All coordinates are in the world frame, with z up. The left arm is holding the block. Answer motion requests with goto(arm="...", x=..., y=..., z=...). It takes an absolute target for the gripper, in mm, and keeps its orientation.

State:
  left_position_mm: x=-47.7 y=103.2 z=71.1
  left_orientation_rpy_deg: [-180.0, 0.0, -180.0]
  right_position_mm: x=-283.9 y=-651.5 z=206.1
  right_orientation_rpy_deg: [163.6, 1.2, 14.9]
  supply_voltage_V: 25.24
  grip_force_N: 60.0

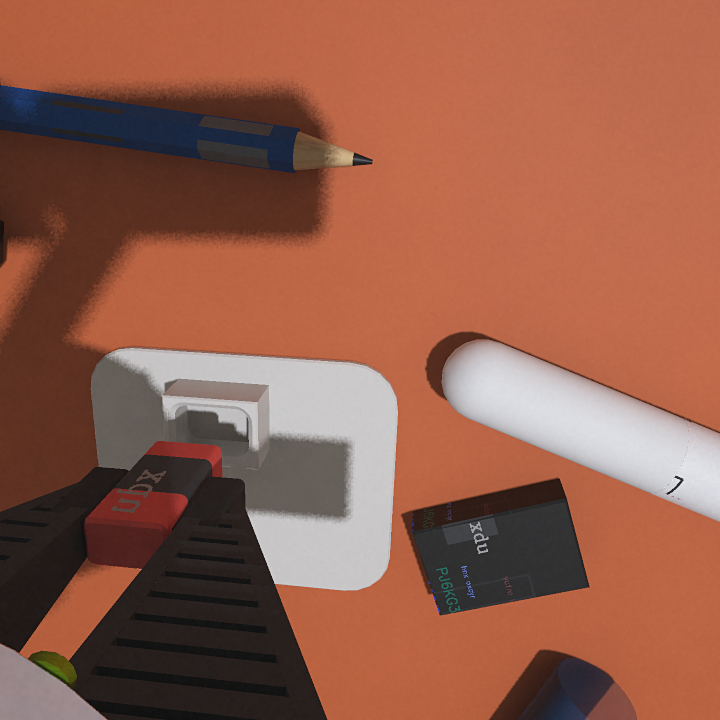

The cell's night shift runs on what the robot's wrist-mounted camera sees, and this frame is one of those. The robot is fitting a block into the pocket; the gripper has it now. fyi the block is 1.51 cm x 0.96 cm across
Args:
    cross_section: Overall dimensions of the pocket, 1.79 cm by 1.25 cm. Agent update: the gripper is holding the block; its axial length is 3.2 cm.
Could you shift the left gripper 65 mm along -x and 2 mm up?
goto(arm="left", x=-112.7, y=103.2, z=73.1)
